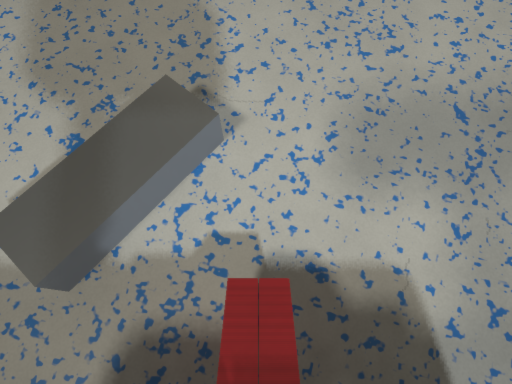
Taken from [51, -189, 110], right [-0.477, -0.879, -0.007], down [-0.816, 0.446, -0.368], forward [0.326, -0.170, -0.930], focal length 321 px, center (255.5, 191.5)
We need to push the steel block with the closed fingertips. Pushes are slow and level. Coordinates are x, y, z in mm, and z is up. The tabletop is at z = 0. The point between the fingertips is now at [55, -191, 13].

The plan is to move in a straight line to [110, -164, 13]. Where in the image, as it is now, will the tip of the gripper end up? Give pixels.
[108, 186]

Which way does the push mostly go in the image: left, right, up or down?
left

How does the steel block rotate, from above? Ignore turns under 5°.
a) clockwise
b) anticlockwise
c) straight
a
